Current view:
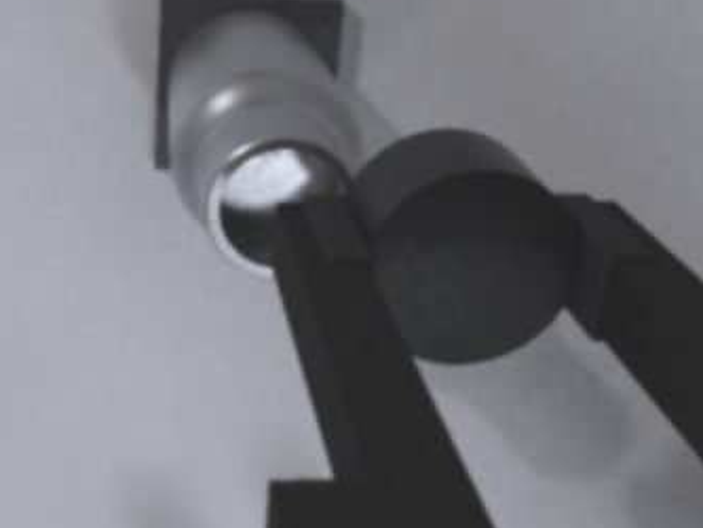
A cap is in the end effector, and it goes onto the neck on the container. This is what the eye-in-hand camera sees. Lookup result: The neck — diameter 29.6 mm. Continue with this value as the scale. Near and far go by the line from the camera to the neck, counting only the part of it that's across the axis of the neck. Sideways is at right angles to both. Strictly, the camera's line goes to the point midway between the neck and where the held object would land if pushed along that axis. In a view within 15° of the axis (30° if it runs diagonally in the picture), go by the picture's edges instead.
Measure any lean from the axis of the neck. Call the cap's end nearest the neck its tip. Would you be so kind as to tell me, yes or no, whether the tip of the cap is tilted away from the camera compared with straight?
No

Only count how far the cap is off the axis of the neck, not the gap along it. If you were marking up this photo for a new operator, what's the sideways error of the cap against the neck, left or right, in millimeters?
Right, 24.1 mm

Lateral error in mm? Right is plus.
24.1 mm
